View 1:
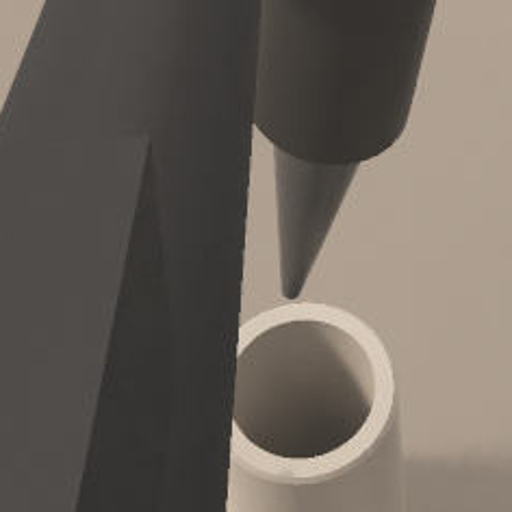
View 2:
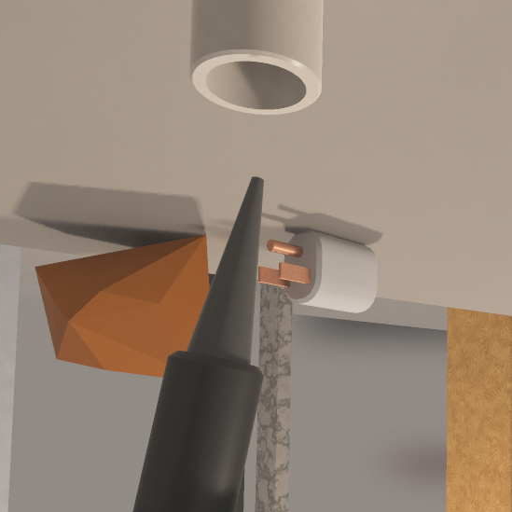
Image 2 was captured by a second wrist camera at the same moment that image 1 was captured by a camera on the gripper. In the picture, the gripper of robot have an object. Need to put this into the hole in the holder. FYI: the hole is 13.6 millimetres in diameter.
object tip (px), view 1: [291, 290]
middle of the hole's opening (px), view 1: [301, 386]
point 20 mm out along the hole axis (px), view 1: [284, 255]
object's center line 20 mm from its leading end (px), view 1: [317, 148]
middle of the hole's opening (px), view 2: [256, 87]
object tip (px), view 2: [257, 179]
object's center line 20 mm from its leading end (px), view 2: [227, 319]
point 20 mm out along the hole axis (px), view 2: [252, 231]
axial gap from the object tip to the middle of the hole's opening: 12.2 mm
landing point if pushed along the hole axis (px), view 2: [260, 94]
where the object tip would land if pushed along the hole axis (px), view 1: [300, 367]
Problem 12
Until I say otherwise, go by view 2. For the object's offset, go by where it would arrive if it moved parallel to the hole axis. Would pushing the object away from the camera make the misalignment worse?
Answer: Yes
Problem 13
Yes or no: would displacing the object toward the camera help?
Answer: Yes
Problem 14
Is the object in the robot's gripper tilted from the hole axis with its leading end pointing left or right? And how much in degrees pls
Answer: right, 10°
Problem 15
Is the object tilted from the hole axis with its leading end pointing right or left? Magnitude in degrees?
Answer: right, 10°
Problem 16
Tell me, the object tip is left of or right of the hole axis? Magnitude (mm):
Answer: right, 0.5 mm
